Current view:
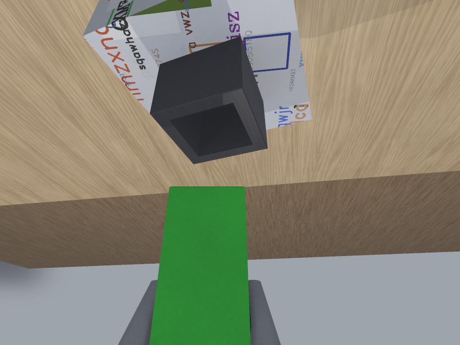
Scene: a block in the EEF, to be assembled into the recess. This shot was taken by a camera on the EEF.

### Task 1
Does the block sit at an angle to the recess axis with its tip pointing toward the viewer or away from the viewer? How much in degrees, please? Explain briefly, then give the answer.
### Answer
If it were straight, the block would be seen about 65° from end-on
It's seen about 65° from end-on
Its rear end leans 65 - 65 = 0°
Final answer: 0°
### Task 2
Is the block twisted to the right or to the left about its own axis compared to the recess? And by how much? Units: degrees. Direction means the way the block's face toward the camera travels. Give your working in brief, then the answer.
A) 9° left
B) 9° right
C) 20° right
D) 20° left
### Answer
Across its tip, its midline runs from (177, 201) to (241, 201)
Matched to the recess, that would run from (180, 206) to (239, 196)
So it's rolled about 20° to the right
Final answer: C
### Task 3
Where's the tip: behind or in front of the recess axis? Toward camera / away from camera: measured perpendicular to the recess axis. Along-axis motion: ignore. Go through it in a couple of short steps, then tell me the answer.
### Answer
Tip at (209, 201), recess at (213, 133)
Gap along the axis ≈ 36.0 mm
Pushed straight in, it lands at (211, 134)
Its miss has a component of 1.8 px away from the viewer
Scale that way ≈ 1.33 px/mm
Offset = 1.8 / 1.33 = 1.4 mm
Final answer: behind
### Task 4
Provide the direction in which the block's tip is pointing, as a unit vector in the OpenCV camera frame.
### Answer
[0.00, -0.85, 0.52]
